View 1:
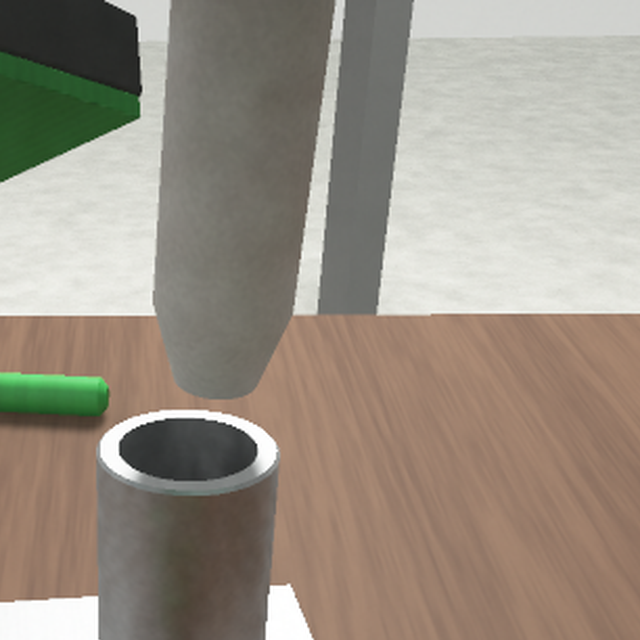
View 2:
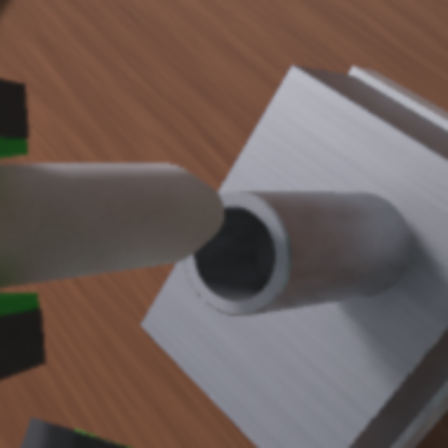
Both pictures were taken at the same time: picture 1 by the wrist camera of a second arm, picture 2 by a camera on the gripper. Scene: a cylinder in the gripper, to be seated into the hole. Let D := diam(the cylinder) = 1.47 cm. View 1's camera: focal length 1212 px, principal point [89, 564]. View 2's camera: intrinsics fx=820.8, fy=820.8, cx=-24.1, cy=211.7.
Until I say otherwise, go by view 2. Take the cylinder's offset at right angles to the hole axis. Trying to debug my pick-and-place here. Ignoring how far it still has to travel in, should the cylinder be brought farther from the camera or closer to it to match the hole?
Closer
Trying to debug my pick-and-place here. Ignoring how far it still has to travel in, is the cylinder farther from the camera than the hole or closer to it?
Farther
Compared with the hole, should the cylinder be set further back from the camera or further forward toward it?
Further forward
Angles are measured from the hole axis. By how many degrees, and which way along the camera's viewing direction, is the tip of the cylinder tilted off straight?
5° away from the camera
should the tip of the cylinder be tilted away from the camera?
no
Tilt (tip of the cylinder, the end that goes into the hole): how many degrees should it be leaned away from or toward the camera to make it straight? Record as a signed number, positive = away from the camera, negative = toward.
-5°
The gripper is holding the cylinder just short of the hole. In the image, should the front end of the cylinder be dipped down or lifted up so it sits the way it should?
down
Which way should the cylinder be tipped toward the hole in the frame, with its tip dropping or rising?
dropping
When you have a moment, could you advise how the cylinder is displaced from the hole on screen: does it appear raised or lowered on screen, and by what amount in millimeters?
Raised, 6.8 mm
